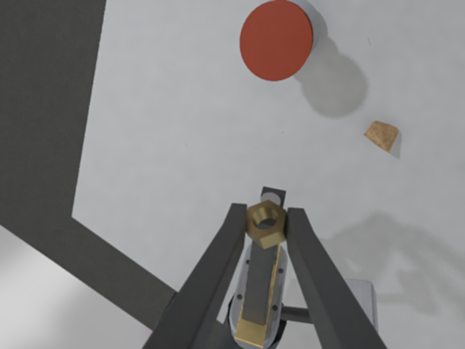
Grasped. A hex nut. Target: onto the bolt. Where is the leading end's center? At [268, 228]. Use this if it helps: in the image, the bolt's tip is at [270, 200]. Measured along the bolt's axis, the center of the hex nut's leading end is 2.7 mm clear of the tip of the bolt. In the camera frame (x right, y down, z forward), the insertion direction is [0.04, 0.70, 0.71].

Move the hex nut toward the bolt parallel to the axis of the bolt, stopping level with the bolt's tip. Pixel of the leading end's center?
[268, 231]
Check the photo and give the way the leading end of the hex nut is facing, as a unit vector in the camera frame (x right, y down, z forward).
[0.29, 0.69, 0.67]
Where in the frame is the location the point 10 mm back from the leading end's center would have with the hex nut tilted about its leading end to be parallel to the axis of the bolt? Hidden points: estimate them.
[269, 218]
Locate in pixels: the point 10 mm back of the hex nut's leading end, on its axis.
[264, 218]
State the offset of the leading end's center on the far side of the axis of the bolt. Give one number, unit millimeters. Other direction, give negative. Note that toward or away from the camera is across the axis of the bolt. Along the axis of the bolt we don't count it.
-20
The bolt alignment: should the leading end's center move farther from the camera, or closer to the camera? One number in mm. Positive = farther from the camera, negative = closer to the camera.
+20
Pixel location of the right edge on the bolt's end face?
[280, 201]
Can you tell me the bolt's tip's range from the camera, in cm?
14.5 cm
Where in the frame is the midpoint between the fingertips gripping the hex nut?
[266, 217]
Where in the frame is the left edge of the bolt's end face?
[260, 198]
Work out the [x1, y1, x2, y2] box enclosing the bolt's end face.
[260, 192, 280, 208]
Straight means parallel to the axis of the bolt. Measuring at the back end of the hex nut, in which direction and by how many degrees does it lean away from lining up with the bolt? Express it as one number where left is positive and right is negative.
+14°
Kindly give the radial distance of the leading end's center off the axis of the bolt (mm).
20 mm
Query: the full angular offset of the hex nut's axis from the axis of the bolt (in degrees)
14 deg
